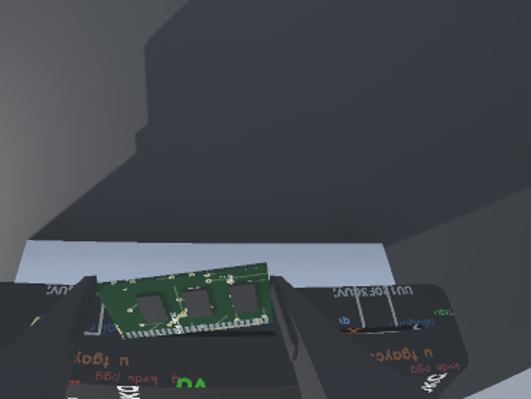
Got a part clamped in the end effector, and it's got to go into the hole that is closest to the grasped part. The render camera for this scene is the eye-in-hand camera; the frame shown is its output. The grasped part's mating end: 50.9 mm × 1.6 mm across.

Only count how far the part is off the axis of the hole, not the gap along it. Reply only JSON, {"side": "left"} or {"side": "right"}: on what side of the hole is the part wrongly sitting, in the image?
{"side": "left"}
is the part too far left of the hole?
yes
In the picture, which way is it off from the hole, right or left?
left
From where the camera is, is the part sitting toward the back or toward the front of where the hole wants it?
front
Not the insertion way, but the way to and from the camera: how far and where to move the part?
9.6 mm farther from the camera
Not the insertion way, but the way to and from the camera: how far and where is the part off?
9.6 mm too close to the camera
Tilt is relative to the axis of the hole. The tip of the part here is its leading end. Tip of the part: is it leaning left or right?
Right.
